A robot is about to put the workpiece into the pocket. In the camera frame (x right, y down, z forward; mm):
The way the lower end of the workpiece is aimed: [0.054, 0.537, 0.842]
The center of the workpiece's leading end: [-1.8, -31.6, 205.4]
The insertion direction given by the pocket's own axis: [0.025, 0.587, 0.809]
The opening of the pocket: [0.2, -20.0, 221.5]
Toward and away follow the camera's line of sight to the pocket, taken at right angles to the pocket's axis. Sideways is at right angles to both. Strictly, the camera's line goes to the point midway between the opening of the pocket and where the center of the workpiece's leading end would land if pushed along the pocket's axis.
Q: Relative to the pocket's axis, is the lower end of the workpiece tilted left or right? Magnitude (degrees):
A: 1.8° right
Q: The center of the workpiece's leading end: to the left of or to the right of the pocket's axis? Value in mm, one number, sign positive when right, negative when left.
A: -1.5
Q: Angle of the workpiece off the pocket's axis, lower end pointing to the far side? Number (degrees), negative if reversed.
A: 3.4
